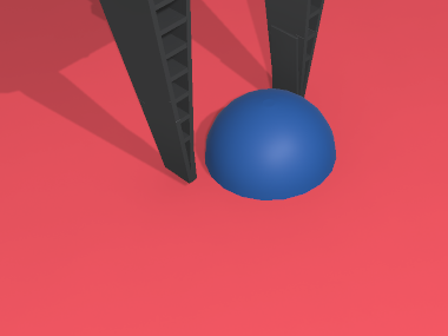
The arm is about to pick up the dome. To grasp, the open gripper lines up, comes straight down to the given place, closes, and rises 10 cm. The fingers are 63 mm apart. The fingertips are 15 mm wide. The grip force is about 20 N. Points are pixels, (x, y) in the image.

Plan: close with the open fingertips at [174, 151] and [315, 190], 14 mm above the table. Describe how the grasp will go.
It slips out as the fingers close.
